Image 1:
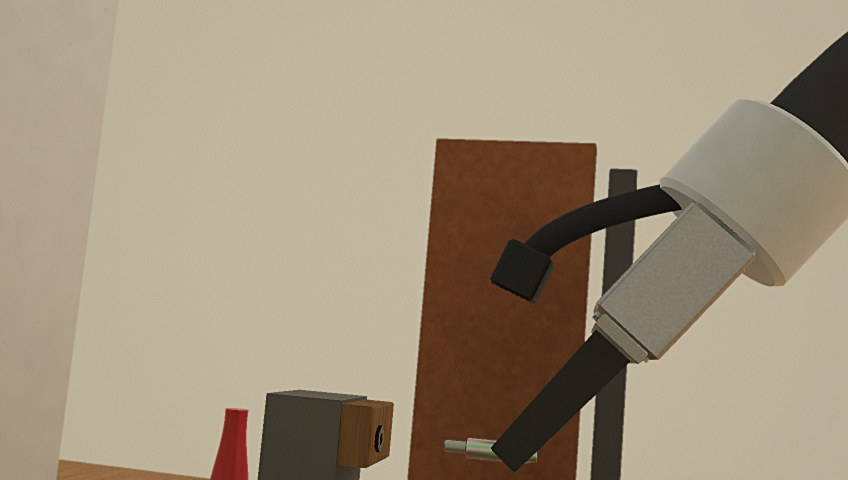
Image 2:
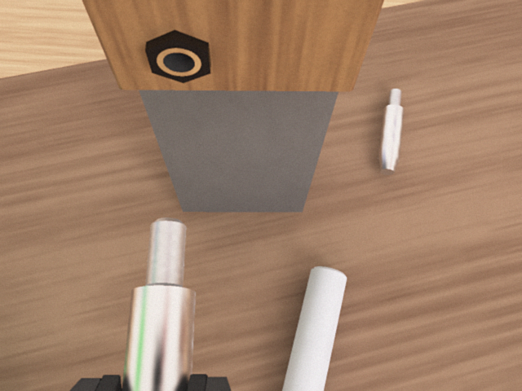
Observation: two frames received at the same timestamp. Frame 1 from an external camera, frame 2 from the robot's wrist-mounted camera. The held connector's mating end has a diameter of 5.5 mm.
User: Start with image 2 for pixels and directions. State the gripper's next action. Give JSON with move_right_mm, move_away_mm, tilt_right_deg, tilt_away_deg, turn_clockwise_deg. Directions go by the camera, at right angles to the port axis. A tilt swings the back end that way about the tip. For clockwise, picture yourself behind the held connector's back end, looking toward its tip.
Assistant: {"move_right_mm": -0.1, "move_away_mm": 0.0, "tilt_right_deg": 0, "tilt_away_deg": 0, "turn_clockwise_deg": 0}
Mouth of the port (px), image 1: (381, 438)
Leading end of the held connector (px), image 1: (444, 445)
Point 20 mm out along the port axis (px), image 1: (422, 443)
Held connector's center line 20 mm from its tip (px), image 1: (486, 450)
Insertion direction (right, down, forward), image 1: [-0.98, -0.06, 0.18]
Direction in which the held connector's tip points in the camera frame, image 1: [-0.98, -0.06, 0.18]
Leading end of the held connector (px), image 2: (168, 221)
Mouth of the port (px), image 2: (179, 62)
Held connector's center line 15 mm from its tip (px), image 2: (161, 319)
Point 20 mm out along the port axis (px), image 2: (172, 162)
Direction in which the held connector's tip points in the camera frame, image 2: [-0.01, -0.93, 0.38]
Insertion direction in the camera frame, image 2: [-0.01, -0.93, 0.38]
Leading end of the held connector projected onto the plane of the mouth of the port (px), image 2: (179, 62)
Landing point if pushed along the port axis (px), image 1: (381, 438)
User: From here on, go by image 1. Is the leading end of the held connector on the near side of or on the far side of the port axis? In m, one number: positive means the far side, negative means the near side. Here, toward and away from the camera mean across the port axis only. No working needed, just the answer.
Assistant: 0.000
